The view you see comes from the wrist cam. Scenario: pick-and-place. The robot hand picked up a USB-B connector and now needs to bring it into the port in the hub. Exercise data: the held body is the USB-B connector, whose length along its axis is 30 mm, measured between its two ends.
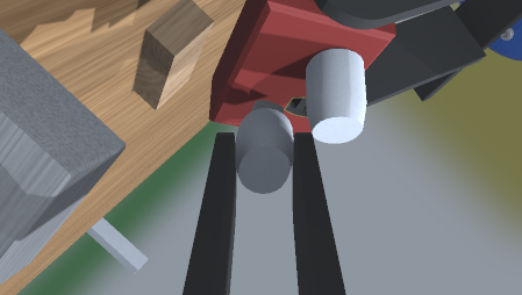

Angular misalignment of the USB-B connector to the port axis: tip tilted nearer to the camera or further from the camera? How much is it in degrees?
further, 34°
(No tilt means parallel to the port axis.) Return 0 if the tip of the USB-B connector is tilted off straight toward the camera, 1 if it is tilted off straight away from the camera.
1
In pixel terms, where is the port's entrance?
[302, 106]
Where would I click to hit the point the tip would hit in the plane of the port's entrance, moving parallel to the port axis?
[264, 101]
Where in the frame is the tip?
[264, 114]
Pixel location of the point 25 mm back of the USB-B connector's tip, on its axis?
[264, 159]
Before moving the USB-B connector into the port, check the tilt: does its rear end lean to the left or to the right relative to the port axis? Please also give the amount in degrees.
right, 2°
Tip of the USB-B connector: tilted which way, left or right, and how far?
2° to the left
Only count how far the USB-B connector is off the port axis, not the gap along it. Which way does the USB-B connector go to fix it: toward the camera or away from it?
Away from the camera, 2.4 mm.
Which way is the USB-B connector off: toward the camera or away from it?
Toward the camera, 2.4 mm.
